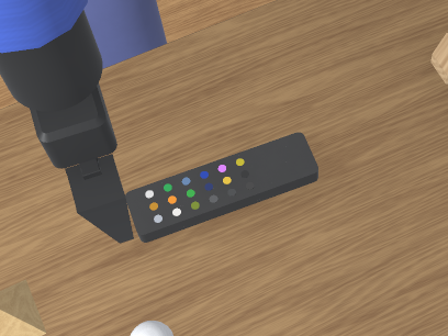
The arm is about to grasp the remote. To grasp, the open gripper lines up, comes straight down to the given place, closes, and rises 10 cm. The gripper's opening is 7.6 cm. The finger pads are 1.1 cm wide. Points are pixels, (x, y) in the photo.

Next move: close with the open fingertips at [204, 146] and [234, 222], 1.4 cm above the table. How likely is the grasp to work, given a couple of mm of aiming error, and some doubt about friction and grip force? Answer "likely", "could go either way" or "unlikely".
could go either way
